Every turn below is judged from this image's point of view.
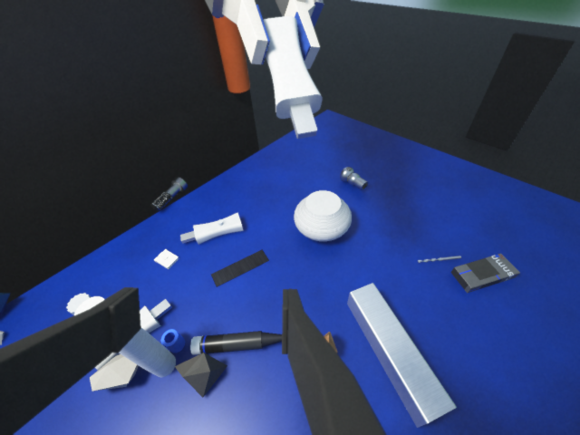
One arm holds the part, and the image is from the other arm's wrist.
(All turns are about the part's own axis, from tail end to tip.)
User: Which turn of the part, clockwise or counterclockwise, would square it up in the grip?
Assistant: clockwise
